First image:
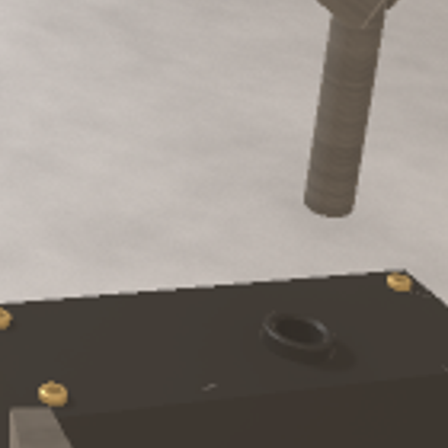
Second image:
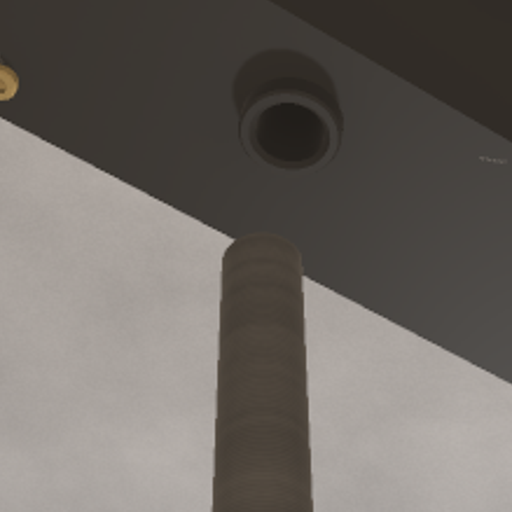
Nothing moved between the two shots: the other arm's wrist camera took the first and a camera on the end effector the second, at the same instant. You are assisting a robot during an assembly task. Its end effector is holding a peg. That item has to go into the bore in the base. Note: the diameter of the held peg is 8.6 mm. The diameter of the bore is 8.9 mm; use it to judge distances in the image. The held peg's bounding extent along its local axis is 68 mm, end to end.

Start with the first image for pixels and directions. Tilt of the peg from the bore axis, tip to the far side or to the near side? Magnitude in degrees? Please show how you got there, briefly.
Tip at (328, 204)
30 mm back along its center line: (352, 51)
If it were straight, that would be at (363, 45)
The difference has a component of 7.1 px to the near side
At about 1.87 px/mm, that's 7.1 / 1.87 = 3.8 mm
Its back end leans asin(3.8 / 30) = 7° that way, so its tip points to the far side
Answer: far side, 7°
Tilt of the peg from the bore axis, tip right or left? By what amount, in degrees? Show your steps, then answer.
Tip at (328, 204)
30 mm back along its center line: (352, 51)
If it were straight, that would be at (363, 45)
The difference has a component of 9.9 px left
At about 6.14 px/mm, that's 9.9 / 6.14 = 1.6 mm
Its back end leans asin(1.6 / 30) = 3° that way, so its tip points right
Answer: right, 3°
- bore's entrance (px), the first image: (300, 328)
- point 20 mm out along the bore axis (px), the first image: (322, 229)
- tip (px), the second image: (261, 263)
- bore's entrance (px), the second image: (289, 135)
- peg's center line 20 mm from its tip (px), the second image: (262, 401)
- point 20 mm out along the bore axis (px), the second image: (268, 235)
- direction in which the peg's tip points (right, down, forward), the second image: [-0.04, -0.60, 0.80]
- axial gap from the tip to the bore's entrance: 25.0 mm
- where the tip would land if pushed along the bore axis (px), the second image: (289, 135)
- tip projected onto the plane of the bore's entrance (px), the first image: (300, 328)
